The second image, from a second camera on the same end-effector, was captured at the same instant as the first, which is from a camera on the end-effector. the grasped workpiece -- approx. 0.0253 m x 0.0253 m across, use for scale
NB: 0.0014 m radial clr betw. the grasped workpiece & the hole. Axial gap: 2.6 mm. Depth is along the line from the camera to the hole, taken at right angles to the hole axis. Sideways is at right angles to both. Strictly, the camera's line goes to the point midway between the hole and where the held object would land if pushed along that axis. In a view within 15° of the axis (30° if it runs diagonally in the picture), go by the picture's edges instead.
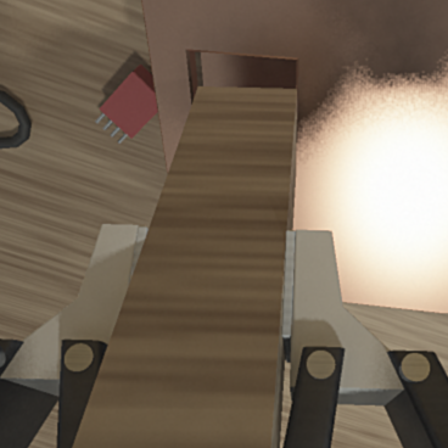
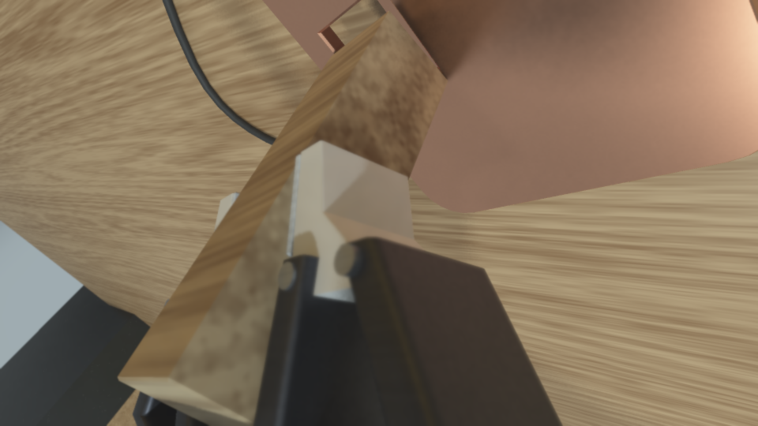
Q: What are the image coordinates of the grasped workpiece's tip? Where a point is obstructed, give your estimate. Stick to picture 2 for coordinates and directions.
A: (388, 67)
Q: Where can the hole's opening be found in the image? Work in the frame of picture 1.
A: (244, 109)
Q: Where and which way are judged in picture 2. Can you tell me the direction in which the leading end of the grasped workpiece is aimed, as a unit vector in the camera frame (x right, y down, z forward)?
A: [0.32, -0.76, 0.57]
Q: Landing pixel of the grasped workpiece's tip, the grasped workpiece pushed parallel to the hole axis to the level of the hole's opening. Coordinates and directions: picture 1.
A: (252, 126)
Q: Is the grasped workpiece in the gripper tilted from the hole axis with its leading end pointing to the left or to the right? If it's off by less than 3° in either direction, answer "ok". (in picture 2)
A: Left
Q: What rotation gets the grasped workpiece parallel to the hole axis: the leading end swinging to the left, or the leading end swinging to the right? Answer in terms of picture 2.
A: Right
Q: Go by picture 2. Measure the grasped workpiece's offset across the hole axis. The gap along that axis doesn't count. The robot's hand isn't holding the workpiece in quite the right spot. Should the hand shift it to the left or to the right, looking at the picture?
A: It should shift it to the left.
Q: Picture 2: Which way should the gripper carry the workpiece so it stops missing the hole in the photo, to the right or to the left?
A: It should carry it to the left.
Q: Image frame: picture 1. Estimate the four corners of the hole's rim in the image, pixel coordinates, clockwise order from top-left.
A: (188, 51), (296, 60), (293, 160), (198, 151)
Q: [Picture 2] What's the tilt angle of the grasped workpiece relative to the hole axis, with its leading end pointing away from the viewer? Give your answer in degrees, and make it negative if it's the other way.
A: 5
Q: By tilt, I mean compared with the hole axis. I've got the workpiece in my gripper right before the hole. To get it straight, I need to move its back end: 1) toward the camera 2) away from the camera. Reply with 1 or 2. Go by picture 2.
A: 2
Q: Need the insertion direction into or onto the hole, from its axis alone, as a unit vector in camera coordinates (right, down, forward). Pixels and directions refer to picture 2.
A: [0.46, -0.71, 0.53]
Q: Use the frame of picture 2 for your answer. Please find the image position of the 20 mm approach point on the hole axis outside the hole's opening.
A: (344, 91)
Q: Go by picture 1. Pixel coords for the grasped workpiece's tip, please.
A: (250, 130)
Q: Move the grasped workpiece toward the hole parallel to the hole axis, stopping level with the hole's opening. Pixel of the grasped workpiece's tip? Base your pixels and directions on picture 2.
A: (392, 62)
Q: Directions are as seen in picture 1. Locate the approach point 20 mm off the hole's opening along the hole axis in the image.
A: (226, 142)
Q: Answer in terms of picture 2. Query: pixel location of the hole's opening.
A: (377, 52)
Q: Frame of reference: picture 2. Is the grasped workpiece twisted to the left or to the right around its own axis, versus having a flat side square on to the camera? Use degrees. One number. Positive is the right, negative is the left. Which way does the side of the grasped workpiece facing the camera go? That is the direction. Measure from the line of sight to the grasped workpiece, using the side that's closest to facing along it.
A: 23
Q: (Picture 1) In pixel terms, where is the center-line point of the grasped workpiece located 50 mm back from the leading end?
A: (227, 257)
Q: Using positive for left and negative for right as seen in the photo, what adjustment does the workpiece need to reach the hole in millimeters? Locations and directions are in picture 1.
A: +4 mm
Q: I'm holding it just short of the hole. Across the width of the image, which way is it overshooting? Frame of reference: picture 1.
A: To the right.
